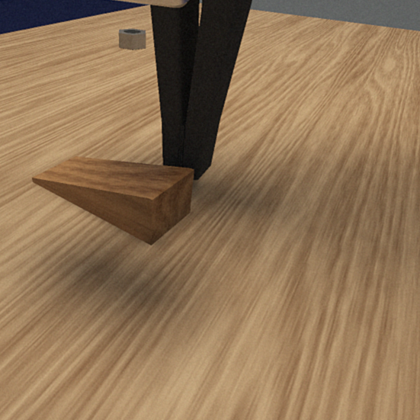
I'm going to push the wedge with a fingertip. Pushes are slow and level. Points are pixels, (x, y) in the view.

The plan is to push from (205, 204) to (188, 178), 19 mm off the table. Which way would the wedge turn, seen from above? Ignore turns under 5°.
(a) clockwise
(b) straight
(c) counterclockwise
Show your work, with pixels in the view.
In the view, it goes mostly up.
The center of mass is at (123, 190). Projected to the push's height, it's at (122, 172).
The push's line passes right of the center of mass.
Pushing up, right of the center of mass, turns it counterclockwise.
Answer: c
